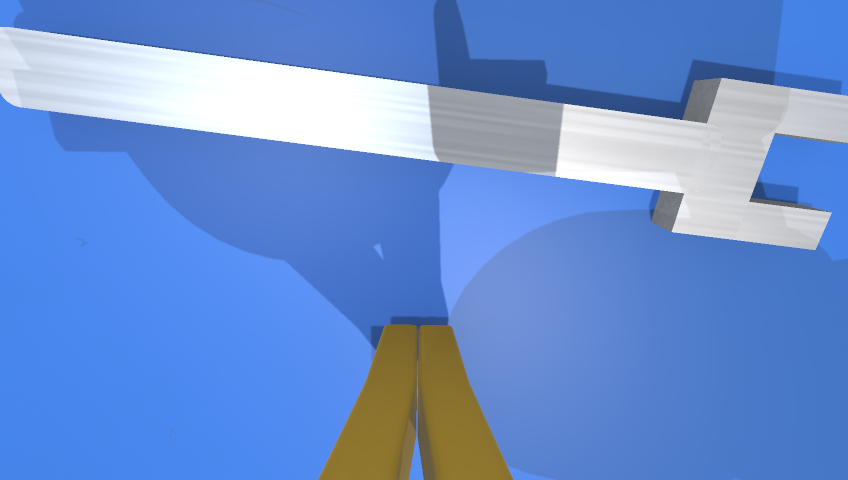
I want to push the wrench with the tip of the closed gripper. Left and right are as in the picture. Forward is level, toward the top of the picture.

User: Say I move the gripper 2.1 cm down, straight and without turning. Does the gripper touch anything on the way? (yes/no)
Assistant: yes

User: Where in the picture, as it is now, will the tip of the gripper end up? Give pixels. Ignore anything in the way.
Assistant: (418, 313)
